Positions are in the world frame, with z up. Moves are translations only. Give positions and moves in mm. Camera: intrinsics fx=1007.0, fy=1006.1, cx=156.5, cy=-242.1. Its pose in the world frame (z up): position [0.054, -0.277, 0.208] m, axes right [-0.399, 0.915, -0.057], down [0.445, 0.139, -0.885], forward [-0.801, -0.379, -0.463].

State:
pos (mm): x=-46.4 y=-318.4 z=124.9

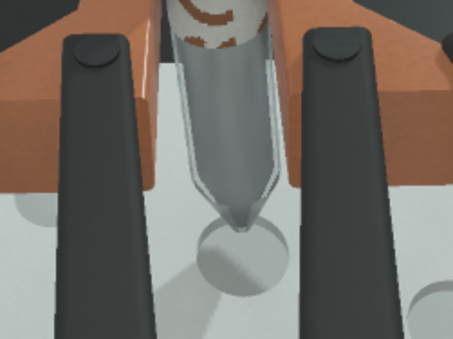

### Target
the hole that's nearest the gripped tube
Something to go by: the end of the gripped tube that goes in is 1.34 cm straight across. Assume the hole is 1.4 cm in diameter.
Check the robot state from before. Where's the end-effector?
x=-46.4 y=-318.4 z=124.9

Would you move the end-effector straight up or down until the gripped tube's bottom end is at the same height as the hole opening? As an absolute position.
x=-46.4 y=-318.4 z=122.9

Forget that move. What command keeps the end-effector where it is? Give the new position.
x=-46.4 y=-318.4 z=124.9
